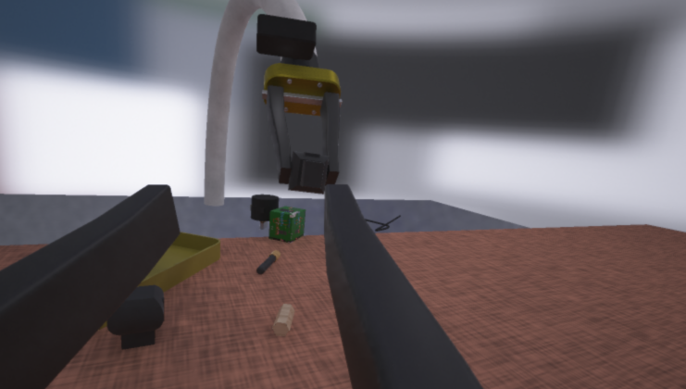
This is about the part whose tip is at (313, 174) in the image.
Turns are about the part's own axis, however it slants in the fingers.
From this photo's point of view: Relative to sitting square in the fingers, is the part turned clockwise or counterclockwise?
Clockwise
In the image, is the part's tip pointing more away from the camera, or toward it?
Toward
